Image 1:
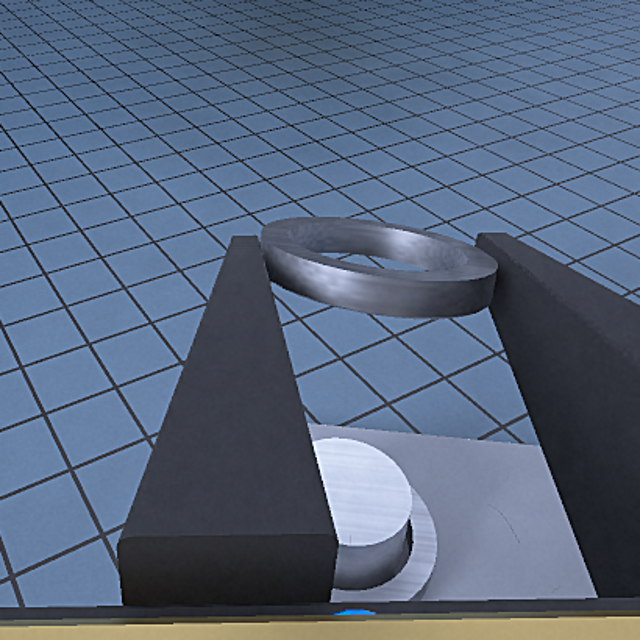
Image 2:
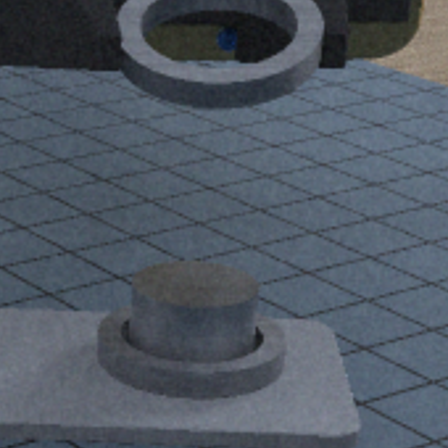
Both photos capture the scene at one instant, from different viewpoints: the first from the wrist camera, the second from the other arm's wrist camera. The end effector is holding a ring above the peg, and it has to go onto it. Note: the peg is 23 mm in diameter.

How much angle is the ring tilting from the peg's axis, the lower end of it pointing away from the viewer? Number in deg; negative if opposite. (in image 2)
19

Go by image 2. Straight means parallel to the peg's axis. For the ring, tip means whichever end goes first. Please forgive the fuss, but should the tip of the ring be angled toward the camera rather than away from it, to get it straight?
Yes

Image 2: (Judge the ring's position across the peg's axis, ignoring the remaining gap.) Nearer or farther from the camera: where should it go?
farther

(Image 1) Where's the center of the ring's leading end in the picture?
(370, 277)

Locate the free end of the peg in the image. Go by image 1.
(345, 487)

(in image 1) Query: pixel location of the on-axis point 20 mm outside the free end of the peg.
(357, 407)

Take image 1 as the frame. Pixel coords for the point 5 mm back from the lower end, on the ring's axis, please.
(375, 246)

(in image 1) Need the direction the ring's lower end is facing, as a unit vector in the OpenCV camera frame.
[-0.09, 0.97, 0.23]

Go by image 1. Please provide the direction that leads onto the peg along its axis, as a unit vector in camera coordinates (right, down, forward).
[0.01, 0.86, 0.52]

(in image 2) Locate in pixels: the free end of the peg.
(195, 283)

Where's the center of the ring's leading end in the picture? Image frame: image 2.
(217, 51)

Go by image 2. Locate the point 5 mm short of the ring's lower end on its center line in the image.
(218, 25)

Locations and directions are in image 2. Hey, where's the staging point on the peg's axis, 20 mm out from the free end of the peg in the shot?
(203, 178)

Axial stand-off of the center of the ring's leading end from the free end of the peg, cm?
4.4 cm

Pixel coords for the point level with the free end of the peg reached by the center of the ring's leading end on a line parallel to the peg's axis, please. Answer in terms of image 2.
(198, 290)

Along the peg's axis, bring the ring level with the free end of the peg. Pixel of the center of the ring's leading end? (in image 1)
(342, 471)

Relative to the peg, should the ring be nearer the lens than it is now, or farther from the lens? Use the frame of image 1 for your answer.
Nearer

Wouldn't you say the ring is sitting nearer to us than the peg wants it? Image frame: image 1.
No
